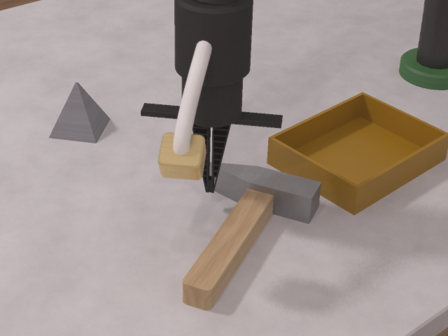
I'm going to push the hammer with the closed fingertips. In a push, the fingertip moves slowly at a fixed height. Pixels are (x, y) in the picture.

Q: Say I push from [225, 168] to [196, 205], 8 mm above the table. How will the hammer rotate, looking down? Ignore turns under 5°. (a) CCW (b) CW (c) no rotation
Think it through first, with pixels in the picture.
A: In the picture, it goes mostly down.
The center of mass is at [266, 195]. Projected to the push's height, it's at [266, 200].
The push's line passes left of the center of mass.
Pushing down, left of the center of mass, turns it counterclockwise.
Answer: a
